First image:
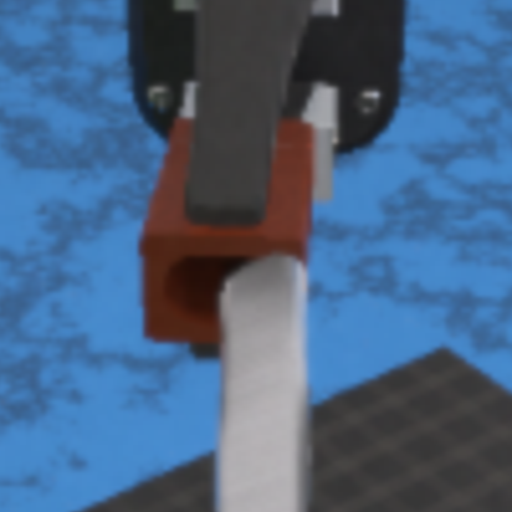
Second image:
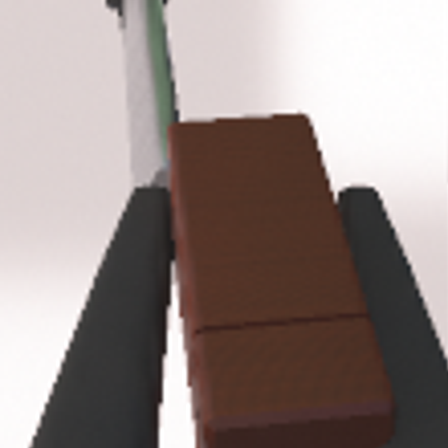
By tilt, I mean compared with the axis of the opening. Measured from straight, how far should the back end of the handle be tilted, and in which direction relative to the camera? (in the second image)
3°, toward the camera
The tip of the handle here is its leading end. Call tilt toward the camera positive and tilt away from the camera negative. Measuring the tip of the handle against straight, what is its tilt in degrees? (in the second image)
+3°
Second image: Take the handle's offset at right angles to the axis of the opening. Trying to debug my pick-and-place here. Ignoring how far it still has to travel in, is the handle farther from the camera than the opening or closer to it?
Farther
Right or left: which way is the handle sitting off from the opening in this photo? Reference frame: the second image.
left
